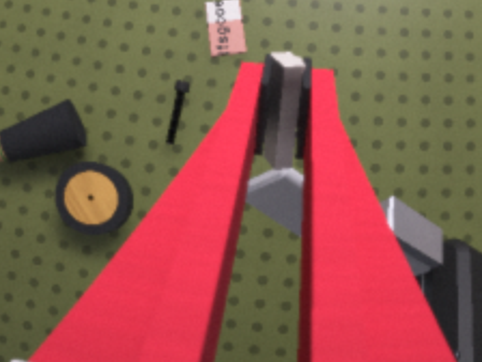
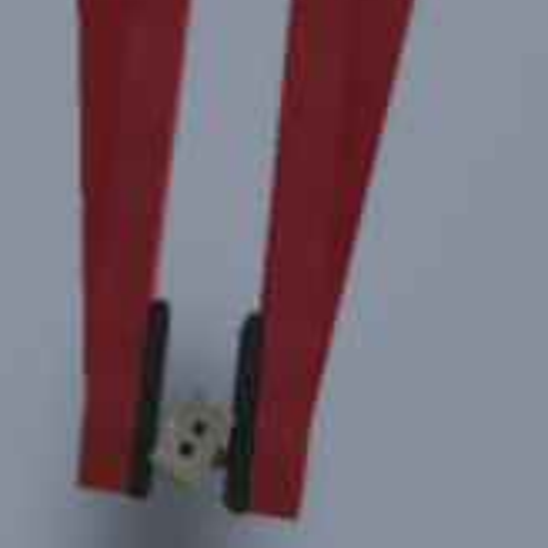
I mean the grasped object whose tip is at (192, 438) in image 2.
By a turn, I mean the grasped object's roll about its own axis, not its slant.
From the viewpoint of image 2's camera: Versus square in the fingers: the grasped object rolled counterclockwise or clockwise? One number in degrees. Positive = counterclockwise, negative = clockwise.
-26
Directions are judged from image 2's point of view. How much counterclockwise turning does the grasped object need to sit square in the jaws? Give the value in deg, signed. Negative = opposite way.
26
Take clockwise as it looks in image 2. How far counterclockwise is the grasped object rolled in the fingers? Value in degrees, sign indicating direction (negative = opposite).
-26
